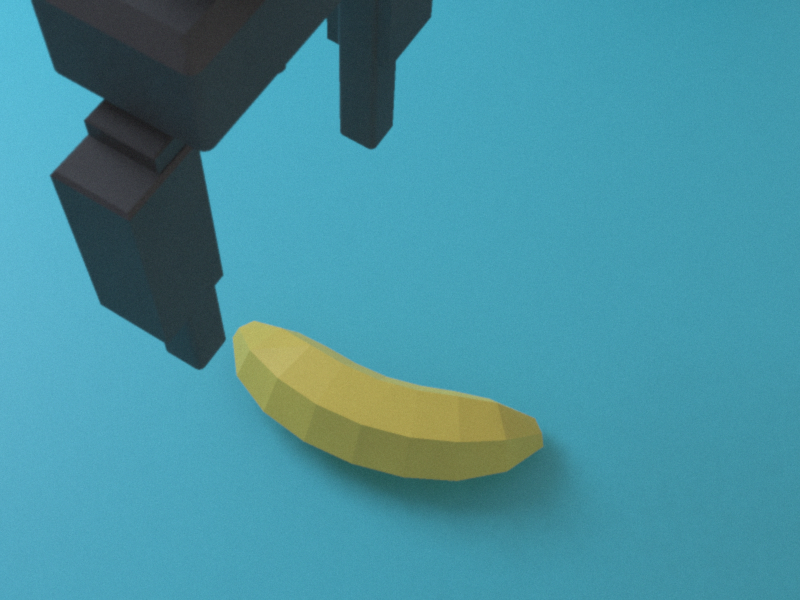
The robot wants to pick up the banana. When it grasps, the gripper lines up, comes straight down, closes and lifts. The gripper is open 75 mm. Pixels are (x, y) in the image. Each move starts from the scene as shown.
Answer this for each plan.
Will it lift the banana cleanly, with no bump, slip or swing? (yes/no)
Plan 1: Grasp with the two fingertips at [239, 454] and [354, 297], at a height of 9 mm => yes
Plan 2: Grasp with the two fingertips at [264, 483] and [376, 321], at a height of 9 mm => yes
